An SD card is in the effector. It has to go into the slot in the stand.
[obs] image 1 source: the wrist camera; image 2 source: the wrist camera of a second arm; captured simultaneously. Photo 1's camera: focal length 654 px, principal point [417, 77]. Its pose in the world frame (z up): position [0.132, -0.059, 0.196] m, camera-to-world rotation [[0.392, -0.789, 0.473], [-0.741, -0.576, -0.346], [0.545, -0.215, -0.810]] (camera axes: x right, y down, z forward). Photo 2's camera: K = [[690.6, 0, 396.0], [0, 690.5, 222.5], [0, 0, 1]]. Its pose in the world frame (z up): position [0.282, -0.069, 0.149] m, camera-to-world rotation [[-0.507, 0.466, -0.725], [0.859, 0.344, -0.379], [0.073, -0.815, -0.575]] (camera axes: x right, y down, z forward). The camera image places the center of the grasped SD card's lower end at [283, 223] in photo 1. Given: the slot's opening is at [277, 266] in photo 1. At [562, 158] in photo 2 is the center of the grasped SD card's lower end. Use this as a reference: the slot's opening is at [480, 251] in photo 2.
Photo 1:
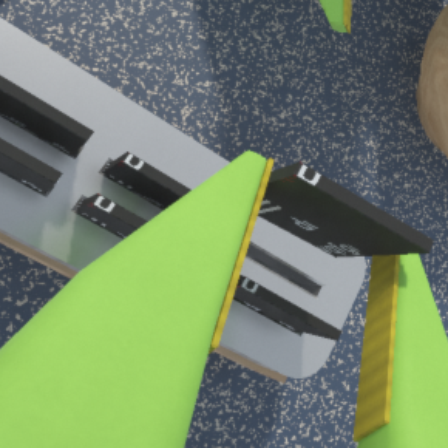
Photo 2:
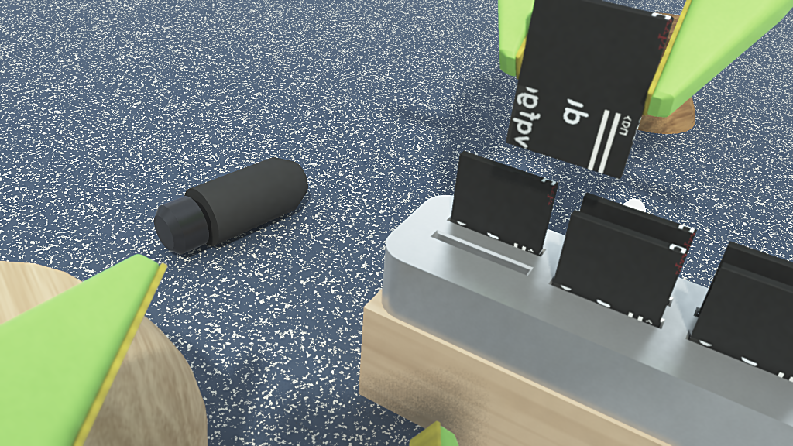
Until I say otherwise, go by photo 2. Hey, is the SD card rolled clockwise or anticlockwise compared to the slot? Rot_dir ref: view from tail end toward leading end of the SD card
anticlockwise
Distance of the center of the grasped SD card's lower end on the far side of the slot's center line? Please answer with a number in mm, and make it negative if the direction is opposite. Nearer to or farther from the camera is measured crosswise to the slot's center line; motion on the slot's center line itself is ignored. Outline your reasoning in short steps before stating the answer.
Photo 2: leading end at [562, 158], slot at [480, 251]
Photo 1: leading end at [283, 223], slot at [277, 266]
Let g be the gap along the axis, d the offset away from photo 2's camera, and s the offset to the right in photo 2
s ≈ 13.1 mm
In photo 2 it looks 21.5 mm out along the axis: 0.8 g + 0.59 d - 0.03 s = 21.5
In photo 1 it looks -7.5 mm across the axis (down is positive): 0.99 d - 0.15 s = -7.5
Solving: g = 31.5 mm, d = -5.6 mm
So: -5.6
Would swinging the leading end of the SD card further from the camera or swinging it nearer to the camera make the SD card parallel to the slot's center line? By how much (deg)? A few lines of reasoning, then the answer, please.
Leading end at [562, 158]
30 mm back along its center line: [600, 13]
If it were straight, that would be at [598, 11]
The difference has a component of 1.2 px nearer to the camera
At about 1.69 px/mm, that's 1.2 / 1.69 = 0.7 mm
Its tail end leans asin(0.7 / 30) = 1° that way, so its leading end points further from the camera
So: 1 degree nearer
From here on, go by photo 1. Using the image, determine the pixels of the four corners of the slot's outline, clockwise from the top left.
[235, 234], [322, 286], [317, 296], [228, 245]
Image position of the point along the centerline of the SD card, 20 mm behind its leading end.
[331, 215]
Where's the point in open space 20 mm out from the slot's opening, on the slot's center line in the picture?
[314, 268]
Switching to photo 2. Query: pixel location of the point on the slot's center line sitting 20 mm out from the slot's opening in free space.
[493, 180]
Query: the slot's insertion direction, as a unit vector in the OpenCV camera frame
[-0.07, 0.82, 0.57]
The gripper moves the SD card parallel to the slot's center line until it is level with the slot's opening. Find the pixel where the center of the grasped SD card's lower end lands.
[533, 278]
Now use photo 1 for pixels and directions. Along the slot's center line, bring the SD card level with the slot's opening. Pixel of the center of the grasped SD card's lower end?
[228, 228]
